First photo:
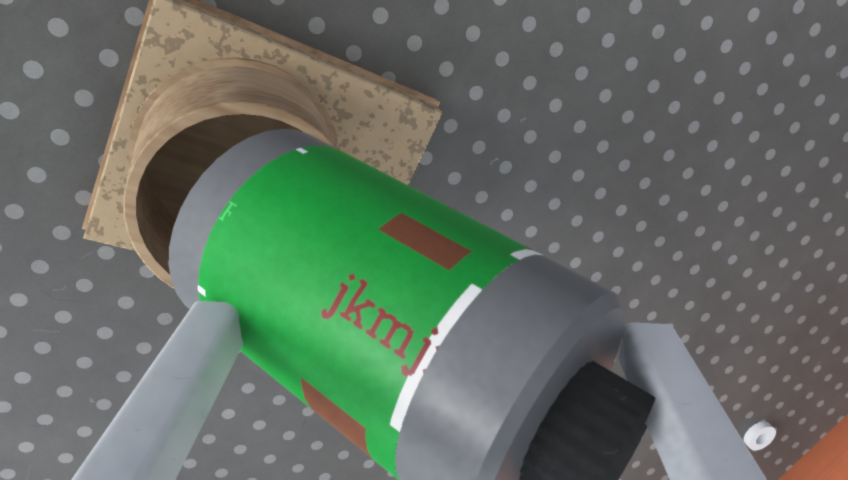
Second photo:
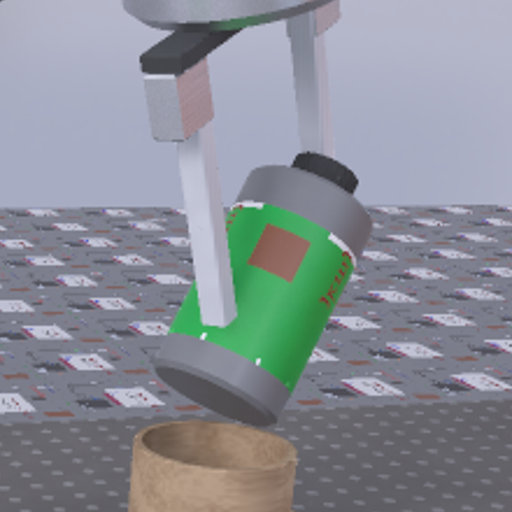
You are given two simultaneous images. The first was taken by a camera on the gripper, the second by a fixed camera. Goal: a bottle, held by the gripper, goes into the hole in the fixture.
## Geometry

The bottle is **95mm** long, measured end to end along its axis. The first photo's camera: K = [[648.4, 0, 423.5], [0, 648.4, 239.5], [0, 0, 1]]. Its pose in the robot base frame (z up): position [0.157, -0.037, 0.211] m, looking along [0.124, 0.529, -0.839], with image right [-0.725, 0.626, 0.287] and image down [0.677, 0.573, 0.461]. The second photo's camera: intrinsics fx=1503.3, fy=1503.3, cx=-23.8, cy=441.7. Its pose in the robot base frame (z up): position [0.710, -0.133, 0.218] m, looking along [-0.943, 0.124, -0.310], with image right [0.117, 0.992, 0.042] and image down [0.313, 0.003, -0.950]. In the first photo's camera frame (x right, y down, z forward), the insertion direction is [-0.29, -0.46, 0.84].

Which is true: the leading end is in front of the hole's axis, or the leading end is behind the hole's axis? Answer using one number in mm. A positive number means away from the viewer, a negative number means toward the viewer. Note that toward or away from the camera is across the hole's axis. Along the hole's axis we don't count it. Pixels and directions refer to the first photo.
-4.1
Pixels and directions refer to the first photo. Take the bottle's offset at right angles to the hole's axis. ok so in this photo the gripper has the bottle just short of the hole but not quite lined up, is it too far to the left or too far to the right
too far to the right
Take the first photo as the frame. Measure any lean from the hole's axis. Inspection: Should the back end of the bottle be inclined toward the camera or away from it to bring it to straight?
The back end should be inclined 10° toward the camera.
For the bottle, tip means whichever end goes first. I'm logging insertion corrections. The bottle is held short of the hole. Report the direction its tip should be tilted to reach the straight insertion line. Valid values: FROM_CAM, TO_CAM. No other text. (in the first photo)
FROM_CAM
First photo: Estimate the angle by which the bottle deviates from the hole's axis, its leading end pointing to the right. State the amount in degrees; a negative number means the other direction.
-33
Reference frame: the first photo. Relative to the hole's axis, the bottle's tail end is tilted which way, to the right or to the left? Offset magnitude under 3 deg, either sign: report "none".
right
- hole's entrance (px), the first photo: (245, 212)
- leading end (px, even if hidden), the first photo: (258, 225)
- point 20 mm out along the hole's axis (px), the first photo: (250, 248)
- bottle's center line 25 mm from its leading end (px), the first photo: (330, 272)
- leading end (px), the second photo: (211, 397)
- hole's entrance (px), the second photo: (215, 444)
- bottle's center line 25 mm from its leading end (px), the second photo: (242, 336)
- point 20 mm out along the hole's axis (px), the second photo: (220, 391)
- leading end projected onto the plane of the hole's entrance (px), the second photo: (207, 440)
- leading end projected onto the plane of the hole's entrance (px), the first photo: (253, 196)
